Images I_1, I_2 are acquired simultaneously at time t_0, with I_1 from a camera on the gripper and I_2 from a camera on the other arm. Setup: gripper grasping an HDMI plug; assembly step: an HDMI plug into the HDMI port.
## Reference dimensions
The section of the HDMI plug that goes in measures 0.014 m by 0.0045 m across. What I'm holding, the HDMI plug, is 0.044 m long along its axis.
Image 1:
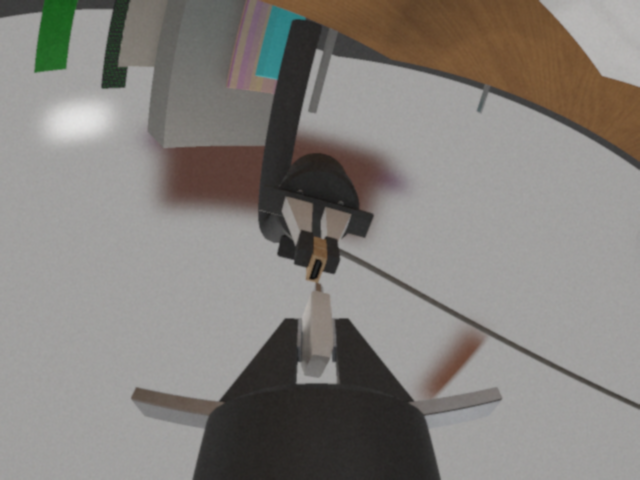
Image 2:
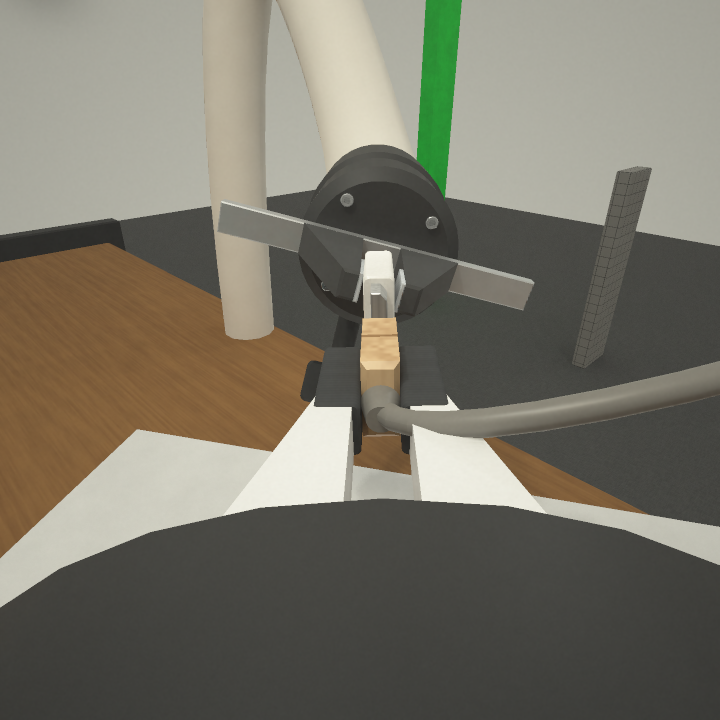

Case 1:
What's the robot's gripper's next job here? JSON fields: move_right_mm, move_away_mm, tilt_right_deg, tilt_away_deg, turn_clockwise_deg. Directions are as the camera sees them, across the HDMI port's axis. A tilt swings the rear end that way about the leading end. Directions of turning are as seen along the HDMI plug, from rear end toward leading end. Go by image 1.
{"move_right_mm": 0.0, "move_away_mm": 0.0, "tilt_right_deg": 0, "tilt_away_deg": 0, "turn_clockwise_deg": 0}
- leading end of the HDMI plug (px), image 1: (316, 294)
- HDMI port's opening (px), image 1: (316, 270)
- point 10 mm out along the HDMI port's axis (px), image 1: (316, 280)
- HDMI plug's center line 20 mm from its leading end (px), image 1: (316, 322)
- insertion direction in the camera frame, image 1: [0.00, -0.47, 0.88]
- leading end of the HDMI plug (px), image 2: (379, 317)
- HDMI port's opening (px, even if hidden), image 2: (379, 351)
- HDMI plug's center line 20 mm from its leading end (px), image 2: (378, 294)
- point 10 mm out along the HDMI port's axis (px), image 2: (379, 334)
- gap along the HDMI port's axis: 21.9 mm
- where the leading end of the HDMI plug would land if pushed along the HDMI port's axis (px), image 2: (379, 351)
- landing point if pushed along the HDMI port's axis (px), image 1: (316, 270)
